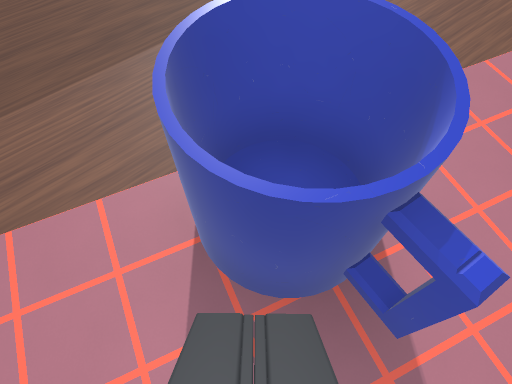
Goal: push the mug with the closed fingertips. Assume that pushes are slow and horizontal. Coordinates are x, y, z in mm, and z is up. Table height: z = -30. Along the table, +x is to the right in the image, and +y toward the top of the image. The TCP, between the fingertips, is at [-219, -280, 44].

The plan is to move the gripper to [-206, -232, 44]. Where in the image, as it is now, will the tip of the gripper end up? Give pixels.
[303, 159]

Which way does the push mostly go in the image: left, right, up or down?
up

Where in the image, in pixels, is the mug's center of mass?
[300, 177]

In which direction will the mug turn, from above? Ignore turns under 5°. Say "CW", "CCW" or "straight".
straight

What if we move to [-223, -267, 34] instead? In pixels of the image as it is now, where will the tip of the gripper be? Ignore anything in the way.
[239, 300]

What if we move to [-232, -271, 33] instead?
[201, 321]

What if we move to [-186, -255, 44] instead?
[395, 239]

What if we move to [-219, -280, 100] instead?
[254, 269]
